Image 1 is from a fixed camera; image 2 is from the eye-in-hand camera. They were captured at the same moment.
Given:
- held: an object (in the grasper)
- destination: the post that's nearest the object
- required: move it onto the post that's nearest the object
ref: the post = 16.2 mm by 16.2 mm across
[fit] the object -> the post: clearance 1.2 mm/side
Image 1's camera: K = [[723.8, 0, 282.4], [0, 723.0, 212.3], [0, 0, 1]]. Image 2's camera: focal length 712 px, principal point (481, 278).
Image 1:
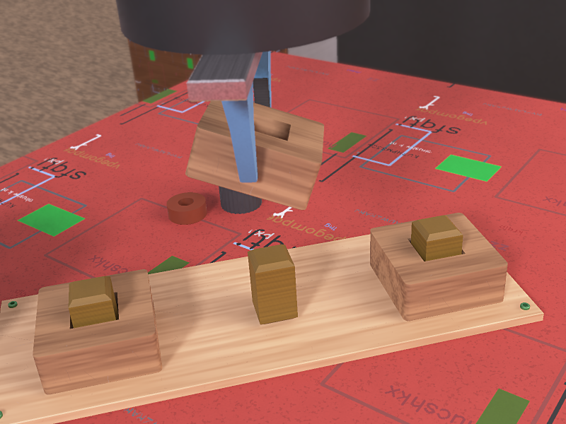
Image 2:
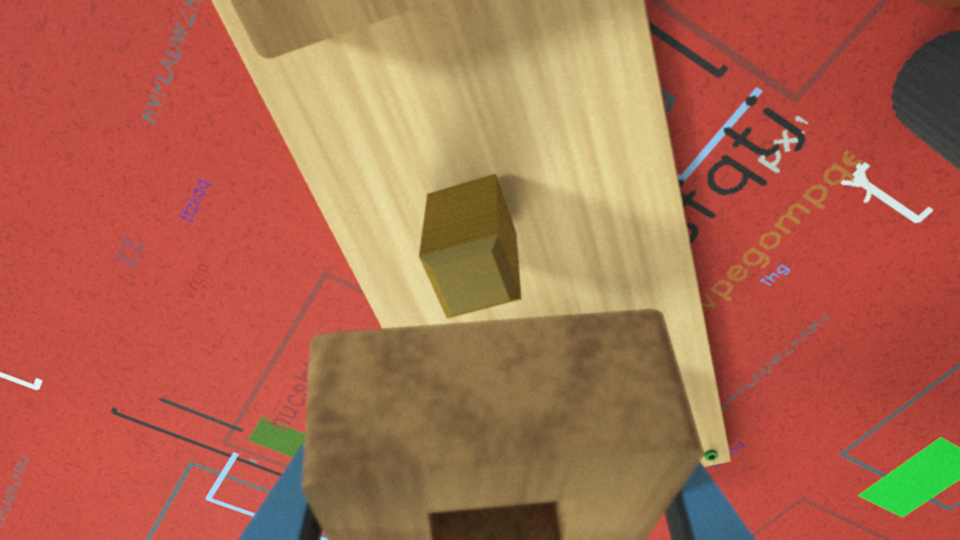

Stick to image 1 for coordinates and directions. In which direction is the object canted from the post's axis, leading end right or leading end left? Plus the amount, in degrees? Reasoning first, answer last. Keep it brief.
Leading end at (252, 170)
10 mm back along its center line: (259, 147)
If it were straight, that would be at (249, 146)
The difference has a component of 9.0 px right
At about 2.66 px/mm, that's 9.0 / 2.66 = 3.4 mm
Its back end leans asin(3.4 / 10) = 20° that way, so its leading end points left
So: left, 20°
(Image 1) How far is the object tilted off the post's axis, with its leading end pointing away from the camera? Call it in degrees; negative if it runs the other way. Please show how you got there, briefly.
Leading end at (252, 170)
10 mm back along its center line: (259, 147)
If it were straight, that would be at (249, 146)
The difference has a component of 0.5 px away from the camera
At about 1.14 px/mm, that's 0.5 / 1.14 = 0.4 mm
Its back end leans asin(0.4 / 10) = 2° that way, so its leading end points towards the camera
So: -2
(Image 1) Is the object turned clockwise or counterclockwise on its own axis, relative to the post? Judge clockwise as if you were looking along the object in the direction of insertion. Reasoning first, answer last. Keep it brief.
Across its leading end, its midline runs from (195, 153) to (308, 187)
Matched to the post, that would run from (194, 161) to (306, 179)
So it's rolled about 18° clockwise
So: clockwise
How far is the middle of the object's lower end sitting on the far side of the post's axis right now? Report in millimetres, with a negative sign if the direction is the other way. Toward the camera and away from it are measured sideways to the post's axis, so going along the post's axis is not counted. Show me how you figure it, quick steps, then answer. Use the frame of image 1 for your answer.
Image 1: leading end at (252, 170), post at (270, 254)
Image 2: leading end at (485, 400), post at (471, 284)
Let g be the gap along the axis, d the offset away from image 1's camera, and s the offset to the right in image 1
s ≈ -4.3 mm
In image 1 it looks 32.6 mm out along the axis: 0.83 g + 0.56 d = 32.6
In image 2 it looks 2.6 mm across the axis (right is positive): 0.98 d + 0.18 s = 2.6
Solving: g = 37.0 mm, d = 3.4 mm
So: 3.4
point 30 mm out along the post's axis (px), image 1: (265, 189)
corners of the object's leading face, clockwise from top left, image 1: (205, 134), (310, 165), (305, 211), (183, 176)
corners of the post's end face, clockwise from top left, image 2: (431, 267), (491, 251), (509, 300), (452, 315)
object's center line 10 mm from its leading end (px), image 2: (493, 464)
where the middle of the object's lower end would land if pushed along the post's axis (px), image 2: (485, 264)
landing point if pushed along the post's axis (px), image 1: (259, 251)
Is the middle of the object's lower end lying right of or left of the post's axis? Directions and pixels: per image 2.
right
